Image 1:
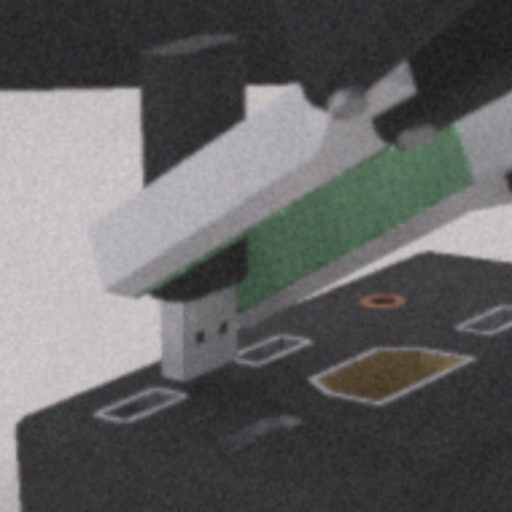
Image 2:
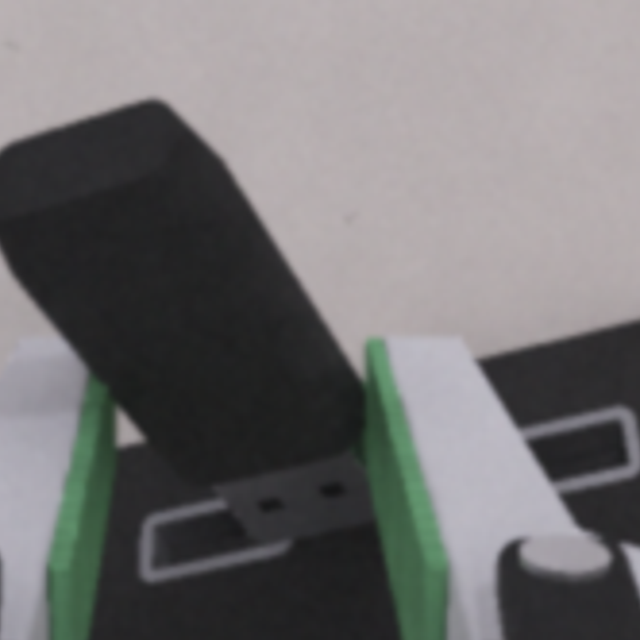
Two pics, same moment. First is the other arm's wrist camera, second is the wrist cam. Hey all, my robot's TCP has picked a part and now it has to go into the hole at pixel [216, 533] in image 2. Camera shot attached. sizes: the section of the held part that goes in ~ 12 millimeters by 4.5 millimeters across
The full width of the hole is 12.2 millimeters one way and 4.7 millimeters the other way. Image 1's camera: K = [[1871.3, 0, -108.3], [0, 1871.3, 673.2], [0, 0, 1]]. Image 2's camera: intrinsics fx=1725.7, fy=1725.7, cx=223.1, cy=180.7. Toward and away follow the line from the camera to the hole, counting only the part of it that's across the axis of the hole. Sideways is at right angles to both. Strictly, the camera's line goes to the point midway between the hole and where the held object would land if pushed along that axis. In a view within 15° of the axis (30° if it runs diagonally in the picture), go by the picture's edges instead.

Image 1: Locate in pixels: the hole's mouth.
(141, 405)
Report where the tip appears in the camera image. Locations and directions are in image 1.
(200, 368)
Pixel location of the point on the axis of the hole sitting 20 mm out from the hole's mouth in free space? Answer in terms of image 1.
(136, 267)
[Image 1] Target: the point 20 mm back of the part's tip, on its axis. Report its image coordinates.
(196, 231)
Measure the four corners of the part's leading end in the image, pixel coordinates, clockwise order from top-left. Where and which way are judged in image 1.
(161, 377), (214, 354), (238, 359), (185, 382)
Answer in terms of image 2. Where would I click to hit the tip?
(326, 509)
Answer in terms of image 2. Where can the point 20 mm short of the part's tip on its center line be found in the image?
(229, 374)
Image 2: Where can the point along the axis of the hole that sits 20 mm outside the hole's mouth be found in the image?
(115, 407)
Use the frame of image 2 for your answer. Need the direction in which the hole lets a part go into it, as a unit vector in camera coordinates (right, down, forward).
[0.39, 0.63, 0.67]
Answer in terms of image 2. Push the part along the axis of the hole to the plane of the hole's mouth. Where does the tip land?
(337, 525)
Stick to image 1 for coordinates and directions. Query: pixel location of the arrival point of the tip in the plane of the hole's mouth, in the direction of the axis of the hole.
(200, 386)
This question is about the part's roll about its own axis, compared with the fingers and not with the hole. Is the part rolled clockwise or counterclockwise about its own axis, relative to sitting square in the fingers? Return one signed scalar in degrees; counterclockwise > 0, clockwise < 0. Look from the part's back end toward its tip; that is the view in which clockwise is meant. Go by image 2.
0
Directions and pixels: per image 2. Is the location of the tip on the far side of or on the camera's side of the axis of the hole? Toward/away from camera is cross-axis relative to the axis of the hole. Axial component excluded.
Camera's side
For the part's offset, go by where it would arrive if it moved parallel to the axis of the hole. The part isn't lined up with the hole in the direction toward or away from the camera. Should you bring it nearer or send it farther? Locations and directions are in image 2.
Farther
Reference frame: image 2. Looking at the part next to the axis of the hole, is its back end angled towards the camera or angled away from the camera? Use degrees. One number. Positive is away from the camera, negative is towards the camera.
0
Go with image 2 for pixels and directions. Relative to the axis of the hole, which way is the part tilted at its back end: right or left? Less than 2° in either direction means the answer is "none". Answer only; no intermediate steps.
none
